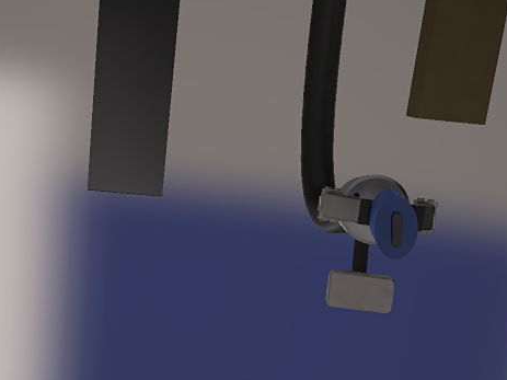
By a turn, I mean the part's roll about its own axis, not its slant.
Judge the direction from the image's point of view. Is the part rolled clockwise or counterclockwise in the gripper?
Counterclockwise
